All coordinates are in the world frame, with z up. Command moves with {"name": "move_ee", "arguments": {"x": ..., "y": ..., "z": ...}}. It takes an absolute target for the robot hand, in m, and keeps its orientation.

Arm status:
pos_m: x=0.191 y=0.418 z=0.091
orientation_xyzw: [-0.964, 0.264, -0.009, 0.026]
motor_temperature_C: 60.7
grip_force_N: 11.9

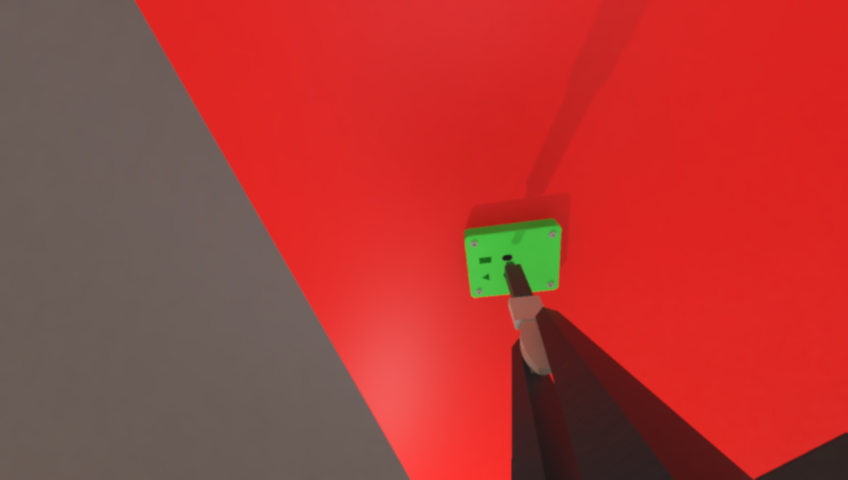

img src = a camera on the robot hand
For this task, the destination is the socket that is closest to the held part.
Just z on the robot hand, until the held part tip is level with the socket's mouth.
{"name": "move_ee", "arguments": {"x": 0.191, "y": 0.418, "z": 0.084}}
